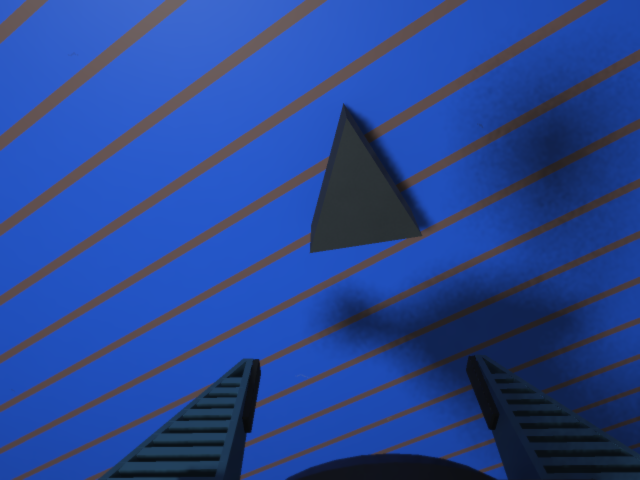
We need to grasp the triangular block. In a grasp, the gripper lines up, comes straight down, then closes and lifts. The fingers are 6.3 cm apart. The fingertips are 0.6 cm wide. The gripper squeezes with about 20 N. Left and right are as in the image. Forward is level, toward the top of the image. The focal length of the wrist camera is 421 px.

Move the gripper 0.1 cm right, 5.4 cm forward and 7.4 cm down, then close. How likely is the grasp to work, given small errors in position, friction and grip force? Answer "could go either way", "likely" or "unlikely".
likely
